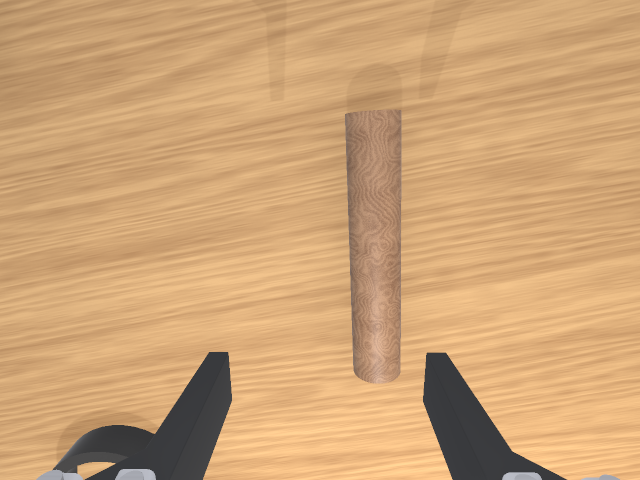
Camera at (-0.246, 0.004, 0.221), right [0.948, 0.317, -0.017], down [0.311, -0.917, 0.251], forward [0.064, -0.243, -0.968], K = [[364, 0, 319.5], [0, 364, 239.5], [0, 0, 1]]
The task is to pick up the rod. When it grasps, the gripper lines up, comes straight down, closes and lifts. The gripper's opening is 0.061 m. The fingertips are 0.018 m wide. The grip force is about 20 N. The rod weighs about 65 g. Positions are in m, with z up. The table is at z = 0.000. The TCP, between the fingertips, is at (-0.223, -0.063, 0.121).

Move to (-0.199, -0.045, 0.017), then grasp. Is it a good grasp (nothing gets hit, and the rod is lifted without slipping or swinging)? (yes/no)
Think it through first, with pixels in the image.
Open fingertips: (322, 254) and (427, 254)
Their height above the table: 0.017 m
Way in: clear.
The fingers overlap it by 0.012 m from their tips.
Width at the pads: 0.029 m
Once gripped, the pads press on it about 10° from head-on.
Weight: about 65 g
Center of mass: (374, 252), 0.000 m horizontally from the middle of where it's gripped
The pads can hold that.
Answer: yes
